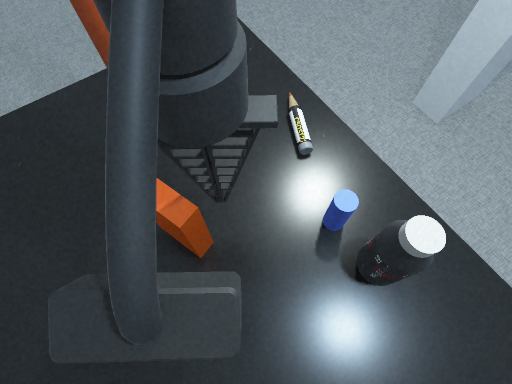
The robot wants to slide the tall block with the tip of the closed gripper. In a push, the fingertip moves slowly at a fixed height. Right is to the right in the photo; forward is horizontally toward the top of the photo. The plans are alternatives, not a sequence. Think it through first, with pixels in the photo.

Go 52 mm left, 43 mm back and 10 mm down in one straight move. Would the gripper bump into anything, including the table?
Path of the gripper's tip: [221, 200] to [161, 249]
Height above the table: 66 mm to 56 mm
After 15 mm, a finger hits the tall block at [184, 197].
Answer: Yes

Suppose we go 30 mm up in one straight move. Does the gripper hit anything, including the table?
Path of the gripper's tip: [221, 200] to [217, 185]
Height above the table: 66 mm to 96 mm
Nothing is in the way.
Answer: No.
